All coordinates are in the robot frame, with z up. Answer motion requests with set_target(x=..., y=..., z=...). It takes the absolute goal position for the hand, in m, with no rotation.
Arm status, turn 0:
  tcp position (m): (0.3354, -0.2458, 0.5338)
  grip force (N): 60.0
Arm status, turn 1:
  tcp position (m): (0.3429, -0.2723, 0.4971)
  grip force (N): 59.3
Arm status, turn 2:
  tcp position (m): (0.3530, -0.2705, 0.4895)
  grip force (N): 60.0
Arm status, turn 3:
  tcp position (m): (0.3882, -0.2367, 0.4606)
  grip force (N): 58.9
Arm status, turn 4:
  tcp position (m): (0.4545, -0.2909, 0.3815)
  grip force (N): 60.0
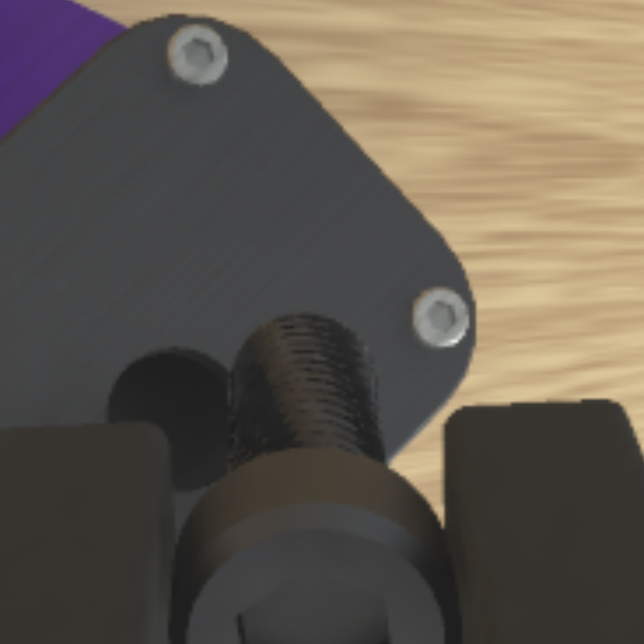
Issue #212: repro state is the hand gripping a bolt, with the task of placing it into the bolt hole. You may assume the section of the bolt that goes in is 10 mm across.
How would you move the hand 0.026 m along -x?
set_target(x=0.4285, y=-0.2909, z=0.3815)
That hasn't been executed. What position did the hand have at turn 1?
(0.3429, -0.2723, 0.4971)
